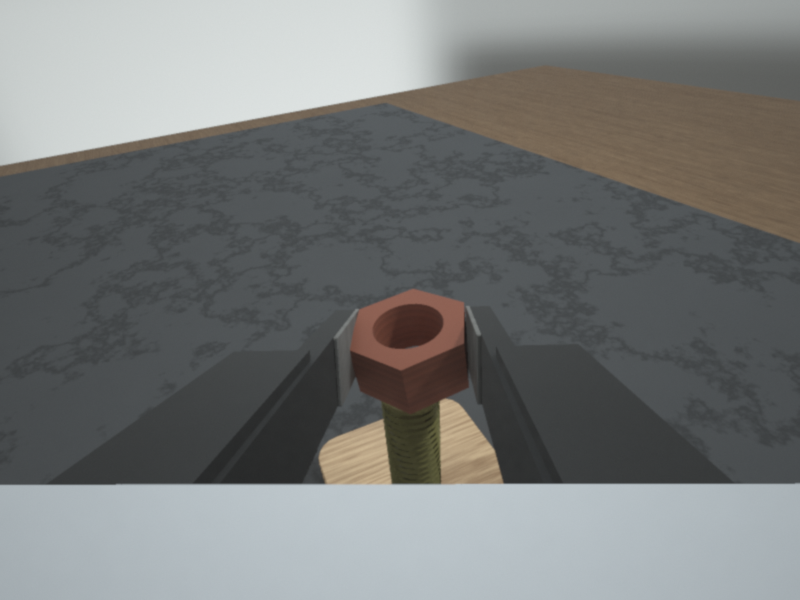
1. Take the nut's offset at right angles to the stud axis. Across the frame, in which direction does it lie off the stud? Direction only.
right
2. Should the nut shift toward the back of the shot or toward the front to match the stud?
Toward the back
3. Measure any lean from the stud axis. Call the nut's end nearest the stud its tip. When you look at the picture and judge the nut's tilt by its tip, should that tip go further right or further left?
The tip should go further left.
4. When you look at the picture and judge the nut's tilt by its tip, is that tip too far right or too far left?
The tip is too far right.
